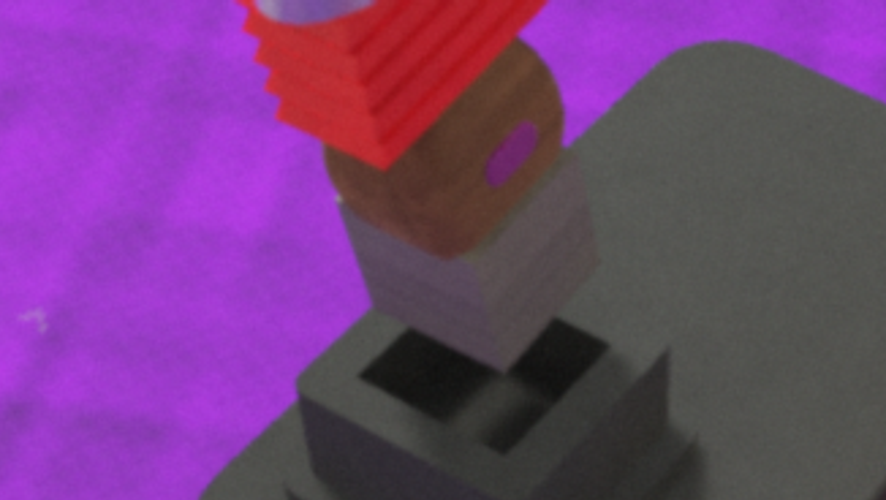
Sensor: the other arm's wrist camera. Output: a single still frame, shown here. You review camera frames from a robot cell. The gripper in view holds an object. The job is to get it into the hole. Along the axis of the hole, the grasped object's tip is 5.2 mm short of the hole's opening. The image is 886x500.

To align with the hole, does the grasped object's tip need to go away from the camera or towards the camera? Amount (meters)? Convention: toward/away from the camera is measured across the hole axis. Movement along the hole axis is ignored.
0.0013 m towards

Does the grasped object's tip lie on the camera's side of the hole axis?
No

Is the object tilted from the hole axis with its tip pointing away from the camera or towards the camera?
Away

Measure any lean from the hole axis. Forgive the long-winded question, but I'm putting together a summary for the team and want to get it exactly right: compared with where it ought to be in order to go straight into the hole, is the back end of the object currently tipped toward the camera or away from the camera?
Toward

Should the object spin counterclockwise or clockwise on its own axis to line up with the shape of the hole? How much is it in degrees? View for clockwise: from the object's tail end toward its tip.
0.8° counterclockwise
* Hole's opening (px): (485, 360)
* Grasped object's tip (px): (489, 290)
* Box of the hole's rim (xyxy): [355, 271, 612, 456]
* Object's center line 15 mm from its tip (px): (441, 121)
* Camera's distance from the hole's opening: 14.5 cm
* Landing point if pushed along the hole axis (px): (493, 346)
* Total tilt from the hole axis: 7.9°
